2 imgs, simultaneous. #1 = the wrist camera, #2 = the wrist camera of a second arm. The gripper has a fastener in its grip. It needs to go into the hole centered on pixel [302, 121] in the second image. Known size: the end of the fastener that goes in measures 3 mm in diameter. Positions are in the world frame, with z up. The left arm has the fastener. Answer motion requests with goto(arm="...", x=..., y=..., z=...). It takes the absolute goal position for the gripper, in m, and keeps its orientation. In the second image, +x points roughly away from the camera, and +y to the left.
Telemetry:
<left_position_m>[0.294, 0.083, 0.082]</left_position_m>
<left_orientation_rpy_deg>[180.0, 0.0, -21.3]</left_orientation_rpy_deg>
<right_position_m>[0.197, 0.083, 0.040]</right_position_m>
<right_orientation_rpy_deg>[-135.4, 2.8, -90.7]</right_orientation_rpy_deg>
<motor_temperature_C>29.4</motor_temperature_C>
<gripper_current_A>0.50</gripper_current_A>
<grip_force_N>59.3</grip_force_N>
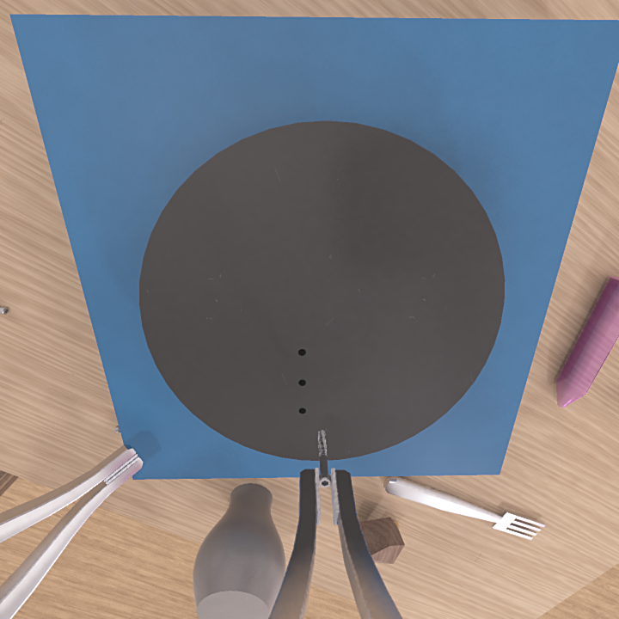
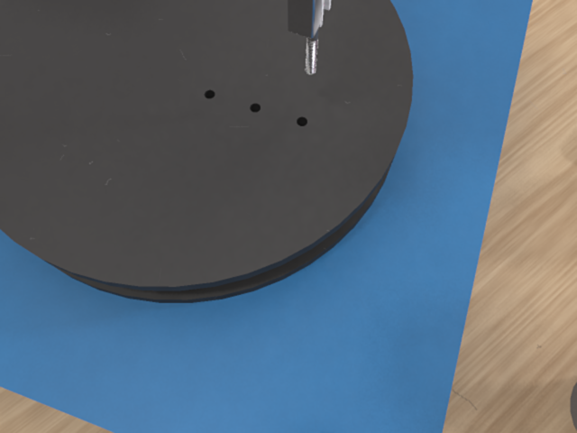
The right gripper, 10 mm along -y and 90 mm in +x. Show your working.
Now at [0.197, 0.083, 0.040]
Move by [0.090, -0.010, 0.000]
x: 0.197 + 0.090 = 0.287
y: 0.083 - 0.010 = 0.073
z: 0.040 + 0.000 = 0.040
Answer: goto(arm="right", x=0.287, y=0.073, z=0.040)
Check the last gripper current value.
0.50 A
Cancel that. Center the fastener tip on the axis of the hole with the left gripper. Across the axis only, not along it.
goto(arm="left", x=0.286, y=0.085, z=0.082)
